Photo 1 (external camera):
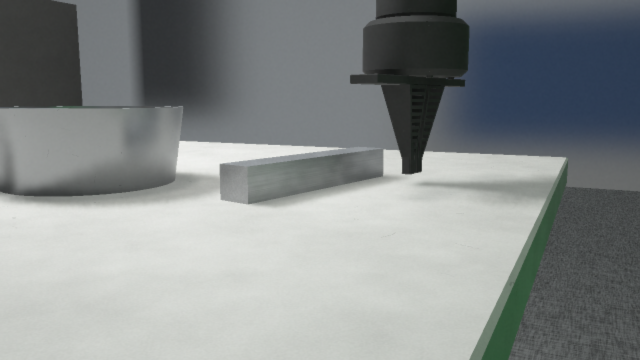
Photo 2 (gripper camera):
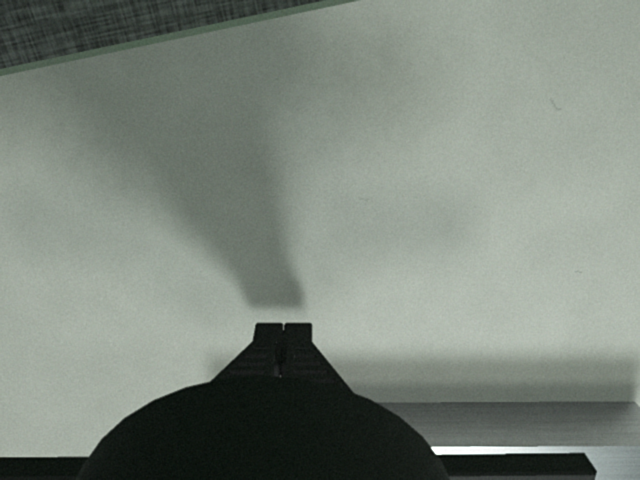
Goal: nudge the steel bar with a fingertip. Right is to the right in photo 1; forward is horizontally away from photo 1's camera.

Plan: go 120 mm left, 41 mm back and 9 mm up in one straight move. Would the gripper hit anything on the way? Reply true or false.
true
